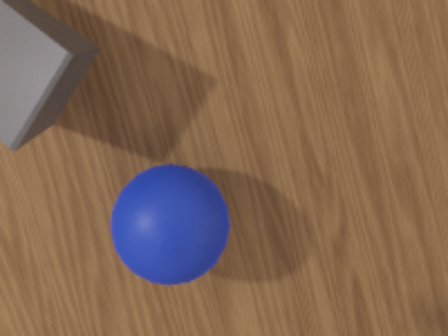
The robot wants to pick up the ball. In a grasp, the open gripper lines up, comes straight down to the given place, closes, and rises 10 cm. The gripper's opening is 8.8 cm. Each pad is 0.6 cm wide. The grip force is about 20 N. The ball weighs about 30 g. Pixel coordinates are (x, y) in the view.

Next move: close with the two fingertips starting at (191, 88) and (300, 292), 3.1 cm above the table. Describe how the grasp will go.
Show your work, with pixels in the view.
Way in: clear.
Between the pads: nothing. They close 0.8 cm to the side of it.
Answer: The fingers miss it, and close on air.
